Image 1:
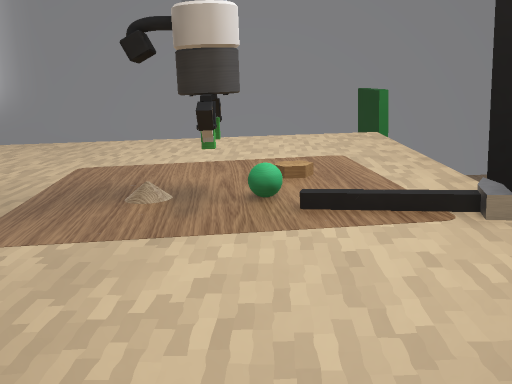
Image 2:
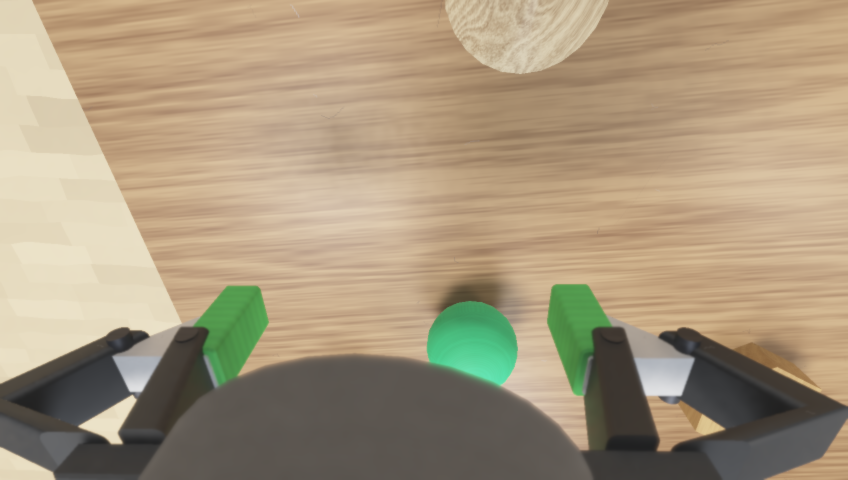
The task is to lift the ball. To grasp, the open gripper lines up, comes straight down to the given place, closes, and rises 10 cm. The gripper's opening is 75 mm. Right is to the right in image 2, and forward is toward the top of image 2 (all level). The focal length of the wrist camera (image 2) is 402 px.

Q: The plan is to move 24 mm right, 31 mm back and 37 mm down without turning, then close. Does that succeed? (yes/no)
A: no

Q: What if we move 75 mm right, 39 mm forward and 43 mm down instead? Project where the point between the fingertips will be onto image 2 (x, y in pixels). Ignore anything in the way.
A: [656, 124]

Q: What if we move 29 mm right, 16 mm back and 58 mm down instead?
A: [488, 252]

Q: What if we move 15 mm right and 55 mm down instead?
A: [454, 220]

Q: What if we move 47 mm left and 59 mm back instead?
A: [269, 445]

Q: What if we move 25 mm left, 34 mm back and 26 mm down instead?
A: [344, 338]
